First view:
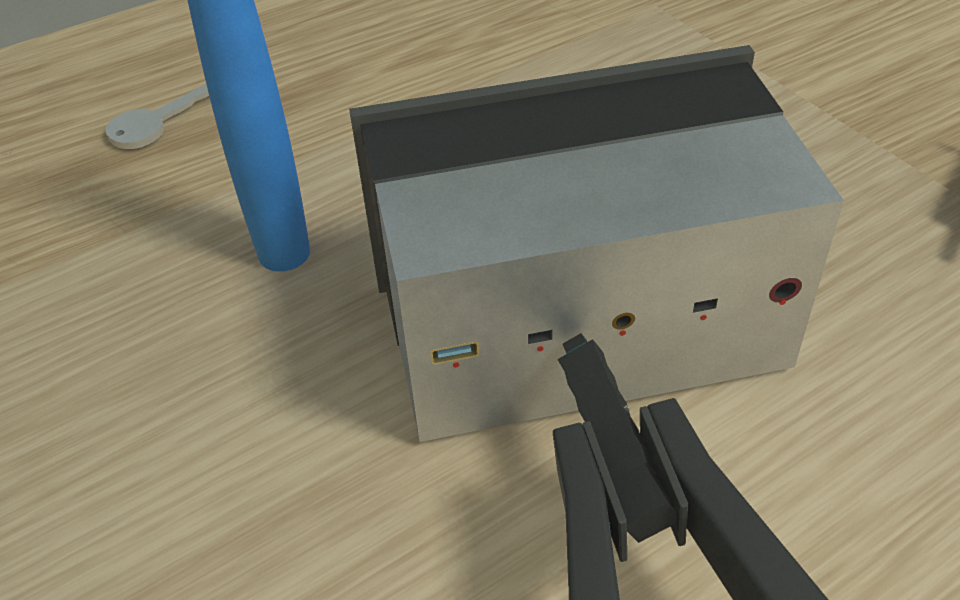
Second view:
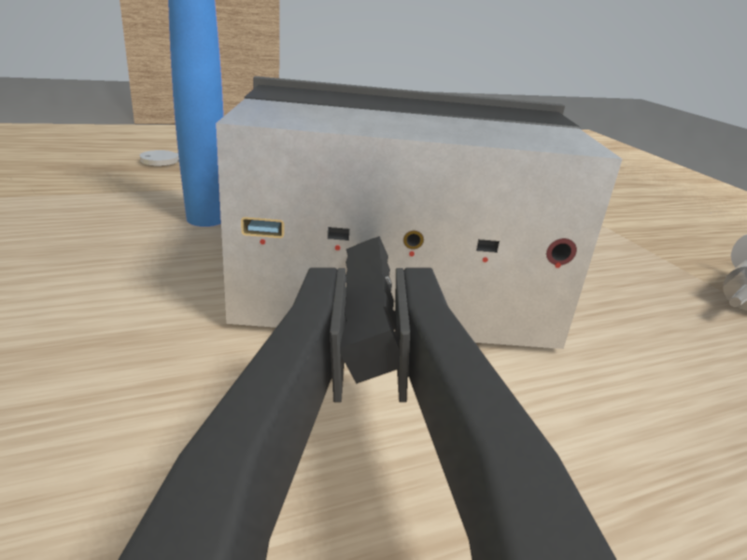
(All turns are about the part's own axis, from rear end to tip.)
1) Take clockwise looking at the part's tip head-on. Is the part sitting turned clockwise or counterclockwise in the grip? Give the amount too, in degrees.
clockwise, 22.2°
